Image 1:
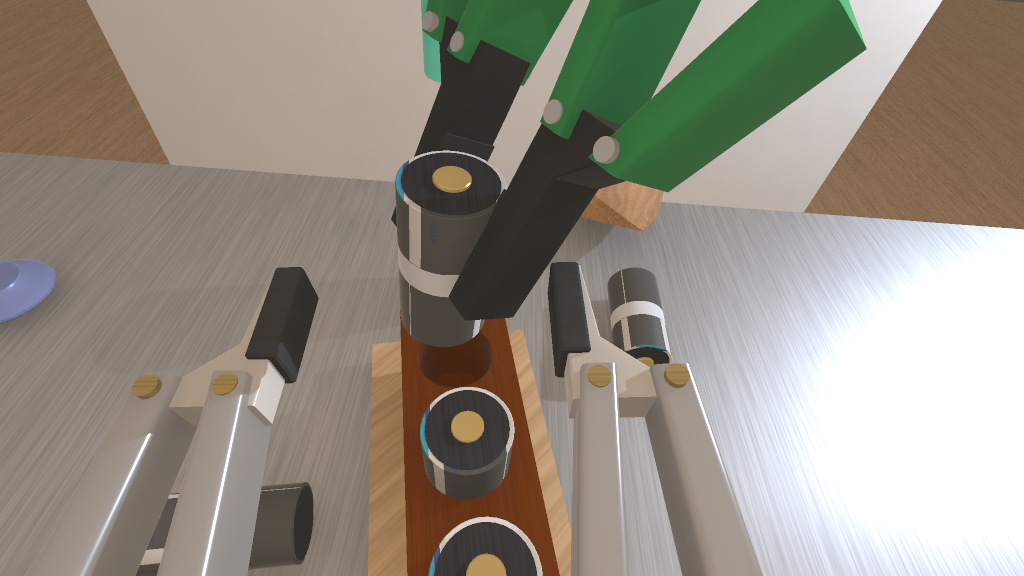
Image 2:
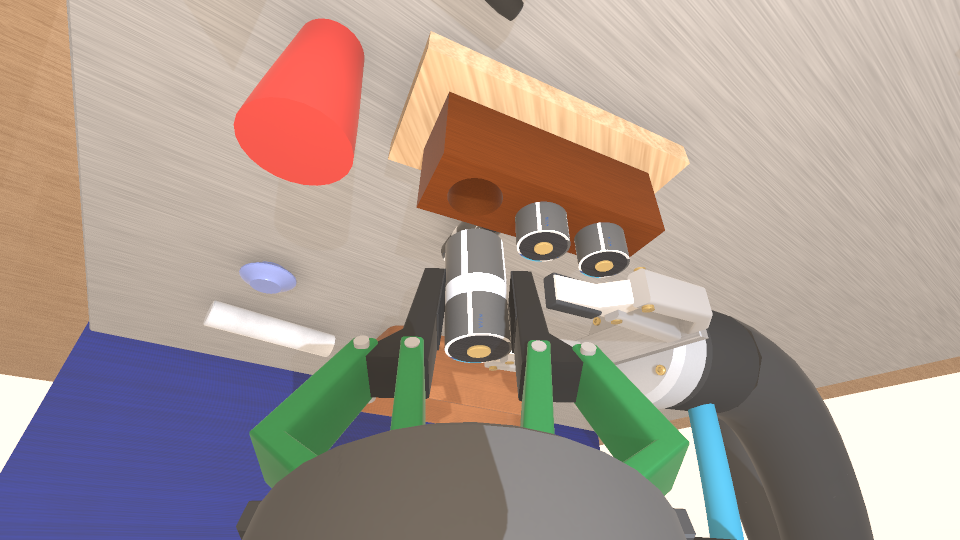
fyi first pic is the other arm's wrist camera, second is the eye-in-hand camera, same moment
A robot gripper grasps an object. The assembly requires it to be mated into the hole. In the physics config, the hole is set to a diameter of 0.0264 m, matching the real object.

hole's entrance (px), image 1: (455, 354)
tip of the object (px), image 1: (443, 312)
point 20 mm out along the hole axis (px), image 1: (454, 318)
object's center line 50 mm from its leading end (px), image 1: (452, 181)
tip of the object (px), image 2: (474, 246)
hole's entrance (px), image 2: (475, 198)
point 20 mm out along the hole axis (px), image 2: (474, 231)
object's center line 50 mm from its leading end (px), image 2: (478, 349)
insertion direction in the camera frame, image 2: [0.00, -0.83, 0.56]
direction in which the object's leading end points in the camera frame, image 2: [-0.06, -0.80, 0.59]
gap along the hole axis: 26 mm
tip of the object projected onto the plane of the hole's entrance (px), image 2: (475, 203)
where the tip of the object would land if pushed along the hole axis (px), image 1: (445, 359)
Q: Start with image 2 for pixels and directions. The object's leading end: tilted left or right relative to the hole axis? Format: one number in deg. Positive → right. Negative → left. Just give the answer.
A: -3
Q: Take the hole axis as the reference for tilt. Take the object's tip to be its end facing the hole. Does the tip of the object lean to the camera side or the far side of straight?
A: It leans to the far side, by 3°.
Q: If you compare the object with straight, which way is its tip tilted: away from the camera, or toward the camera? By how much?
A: Away from the camera, 3 degrees
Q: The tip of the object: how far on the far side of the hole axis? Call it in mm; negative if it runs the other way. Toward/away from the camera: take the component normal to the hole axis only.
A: 4
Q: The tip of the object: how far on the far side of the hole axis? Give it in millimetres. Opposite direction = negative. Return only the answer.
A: 4
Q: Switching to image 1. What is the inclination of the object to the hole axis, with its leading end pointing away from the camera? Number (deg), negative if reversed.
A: 2
